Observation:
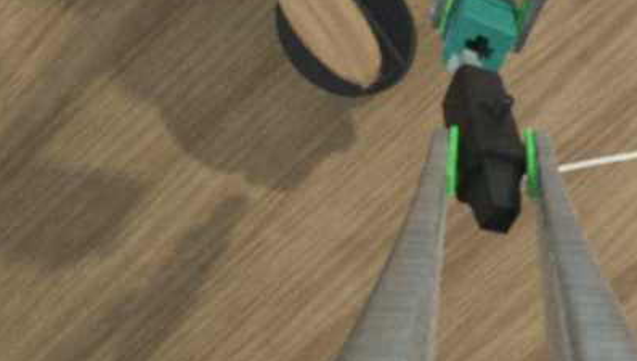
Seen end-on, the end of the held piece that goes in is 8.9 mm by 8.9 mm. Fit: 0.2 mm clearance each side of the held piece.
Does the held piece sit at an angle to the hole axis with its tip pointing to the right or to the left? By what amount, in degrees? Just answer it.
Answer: Left, 9°
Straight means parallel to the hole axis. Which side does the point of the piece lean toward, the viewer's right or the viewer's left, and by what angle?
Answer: The viewer's left, 9°
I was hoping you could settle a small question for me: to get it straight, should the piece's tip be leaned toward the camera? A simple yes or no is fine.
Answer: No
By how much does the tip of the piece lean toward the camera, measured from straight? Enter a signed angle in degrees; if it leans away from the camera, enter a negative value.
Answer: 3°
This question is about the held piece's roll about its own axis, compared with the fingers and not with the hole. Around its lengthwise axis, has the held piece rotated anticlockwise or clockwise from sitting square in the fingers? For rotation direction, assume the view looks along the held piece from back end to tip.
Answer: Clockwise
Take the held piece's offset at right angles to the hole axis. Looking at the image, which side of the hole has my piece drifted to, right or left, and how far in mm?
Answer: Left, 3.9 mm
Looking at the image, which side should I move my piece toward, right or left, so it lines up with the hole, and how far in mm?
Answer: Right, 3.9 mm
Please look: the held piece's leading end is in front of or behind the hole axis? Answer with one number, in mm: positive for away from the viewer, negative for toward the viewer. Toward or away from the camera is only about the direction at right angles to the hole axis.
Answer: 0.5
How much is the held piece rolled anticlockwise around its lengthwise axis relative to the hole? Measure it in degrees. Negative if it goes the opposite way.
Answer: 1
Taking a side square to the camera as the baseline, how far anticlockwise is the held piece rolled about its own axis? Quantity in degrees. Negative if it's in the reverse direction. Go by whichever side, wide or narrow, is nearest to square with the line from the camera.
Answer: -33
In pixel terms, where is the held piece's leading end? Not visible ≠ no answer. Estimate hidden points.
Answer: (464, 62)
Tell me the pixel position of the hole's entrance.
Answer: (477, 49)
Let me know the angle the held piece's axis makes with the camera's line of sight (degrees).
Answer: 30°
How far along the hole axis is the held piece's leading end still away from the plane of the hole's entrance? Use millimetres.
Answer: 8.9 mm
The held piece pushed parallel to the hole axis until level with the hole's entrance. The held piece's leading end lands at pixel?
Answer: (465, 50)
